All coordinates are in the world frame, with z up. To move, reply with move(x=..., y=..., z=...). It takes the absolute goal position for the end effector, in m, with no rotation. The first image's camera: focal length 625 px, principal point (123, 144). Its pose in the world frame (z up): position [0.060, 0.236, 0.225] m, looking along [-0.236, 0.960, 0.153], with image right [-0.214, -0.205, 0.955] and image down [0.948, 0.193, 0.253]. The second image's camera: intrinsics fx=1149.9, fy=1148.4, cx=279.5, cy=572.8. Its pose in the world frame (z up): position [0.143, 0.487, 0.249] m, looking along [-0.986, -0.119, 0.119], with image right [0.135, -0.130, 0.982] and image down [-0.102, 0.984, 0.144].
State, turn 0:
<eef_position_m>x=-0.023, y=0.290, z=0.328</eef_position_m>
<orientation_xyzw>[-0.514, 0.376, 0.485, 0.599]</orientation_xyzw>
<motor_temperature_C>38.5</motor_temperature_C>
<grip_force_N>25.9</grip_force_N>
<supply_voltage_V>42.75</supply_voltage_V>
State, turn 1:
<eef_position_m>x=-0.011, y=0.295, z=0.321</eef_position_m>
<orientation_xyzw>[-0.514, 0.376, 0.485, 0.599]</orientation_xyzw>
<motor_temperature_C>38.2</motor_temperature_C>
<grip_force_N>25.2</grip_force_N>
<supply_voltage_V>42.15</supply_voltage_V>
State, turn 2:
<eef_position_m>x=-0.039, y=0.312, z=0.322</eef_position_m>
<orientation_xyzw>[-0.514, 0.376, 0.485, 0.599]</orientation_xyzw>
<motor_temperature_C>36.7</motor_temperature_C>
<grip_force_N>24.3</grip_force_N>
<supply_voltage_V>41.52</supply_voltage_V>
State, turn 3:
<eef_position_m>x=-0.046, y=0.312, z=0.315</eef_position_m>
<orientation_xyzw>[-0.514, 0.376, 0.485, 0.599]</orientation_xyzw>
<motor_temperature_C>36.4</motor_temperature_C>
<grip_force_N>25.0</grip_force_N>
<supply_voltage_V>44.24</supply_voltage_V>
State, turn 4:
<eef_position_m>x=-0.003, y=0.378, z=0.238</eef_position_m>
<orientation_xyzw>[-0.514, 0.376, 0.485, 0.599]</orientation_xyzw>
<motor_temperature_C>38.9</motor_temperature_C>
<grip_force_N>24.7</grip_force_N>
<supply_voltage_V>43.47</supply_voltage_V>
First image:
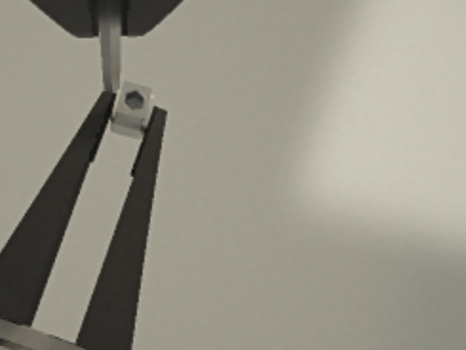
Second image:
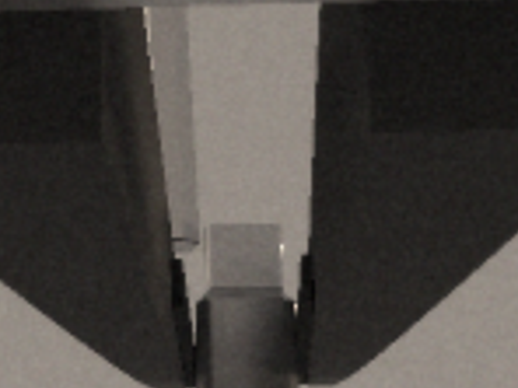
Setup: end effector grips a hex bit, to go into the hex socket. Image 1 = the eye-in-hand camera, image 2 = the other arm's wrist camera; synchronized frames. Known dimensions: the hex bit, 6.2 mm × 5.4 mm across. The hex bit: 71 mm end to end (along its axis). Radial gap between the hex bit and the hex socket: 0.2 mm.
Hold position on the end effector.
move(x=-0.003, y=0.378, z=0.238)
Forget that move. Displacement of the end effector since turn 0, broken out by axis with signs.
x=0.020, y=0.088, z=-0.090
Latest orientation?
[-0.514, 0.376, 0.485, 0.599]
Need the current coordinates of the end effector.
x=-0.003, y=0.378, z=0.238
